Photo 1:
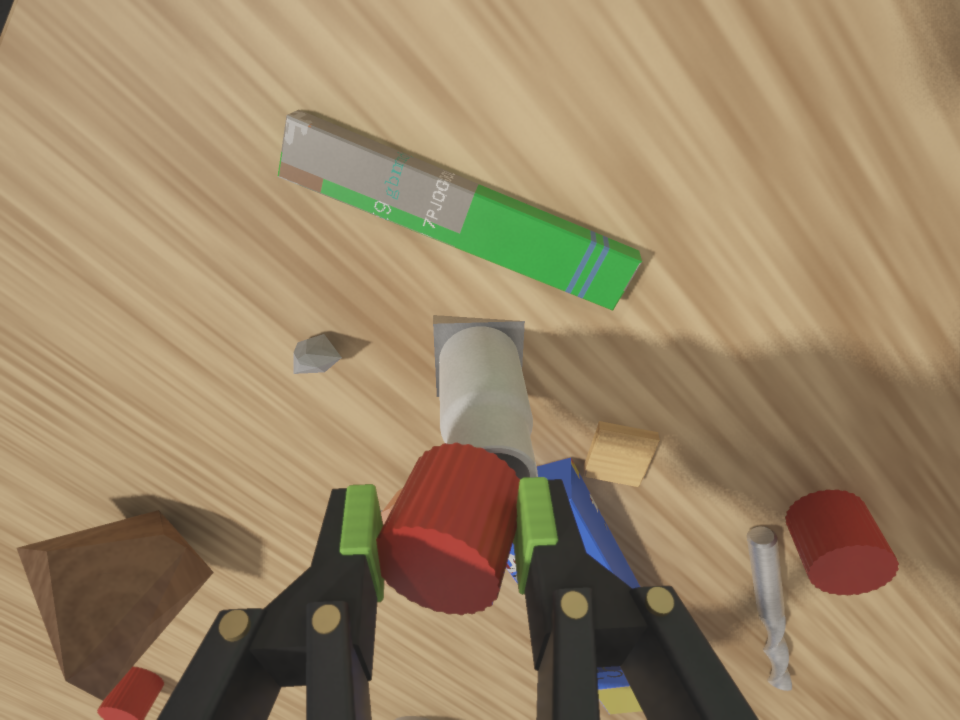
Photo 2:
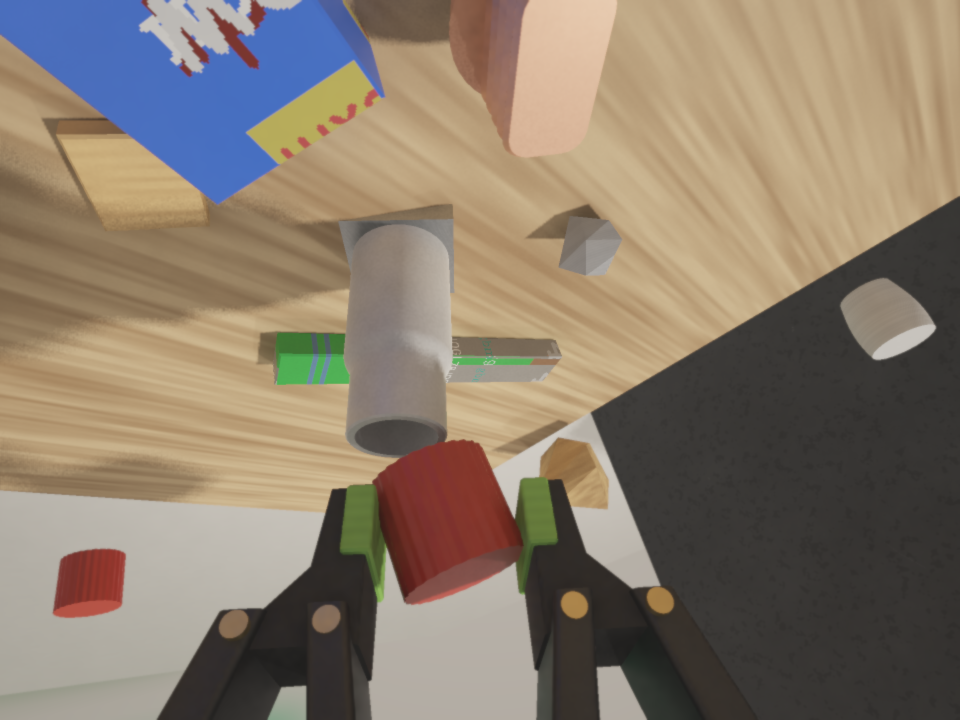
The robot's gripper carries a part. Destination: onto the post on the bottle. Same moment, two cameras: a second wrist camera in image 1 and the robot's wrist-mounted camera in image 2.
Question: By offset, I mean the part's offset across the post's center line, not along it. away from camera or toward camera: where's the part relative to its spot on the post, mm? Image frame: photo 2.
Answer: away from camera, 4 mm
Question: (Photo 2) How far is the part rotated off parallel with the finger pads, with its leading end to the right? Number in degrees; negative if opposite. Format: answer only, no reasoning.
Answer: -19.2
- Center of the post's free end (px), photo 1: x=493, y=480
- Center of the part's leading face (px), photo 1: x=468, y=486
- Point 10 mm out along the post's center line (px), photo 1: x=497, y=511
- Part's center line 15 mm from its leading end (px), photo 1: x=448, y=536
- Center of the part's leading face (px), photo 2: x=427, y=471
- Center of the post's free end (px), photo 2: x=396, y=438
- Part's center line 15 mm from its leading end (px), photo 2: x=451, y=533
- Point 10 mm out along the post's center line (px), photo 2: x=395, y=481
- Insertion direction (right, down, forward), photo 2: [-0.06, -0.84, 0.53]
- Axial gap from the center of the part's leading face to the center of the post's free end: 6 mm
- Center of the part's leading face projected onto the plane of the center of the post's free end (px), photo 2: x=427, y=446
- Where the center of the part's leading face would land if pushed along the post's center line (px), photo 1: x=466, y=467
